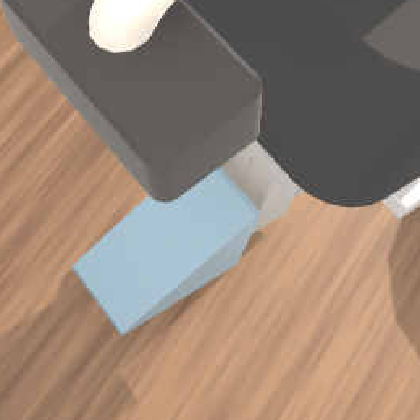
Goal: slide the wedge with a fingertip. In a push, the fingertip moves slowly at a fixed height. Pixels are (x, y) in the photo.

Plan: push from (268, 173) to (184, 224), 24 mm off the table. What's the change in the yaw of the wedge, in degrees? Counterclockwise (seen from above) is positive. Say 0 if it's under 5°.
0
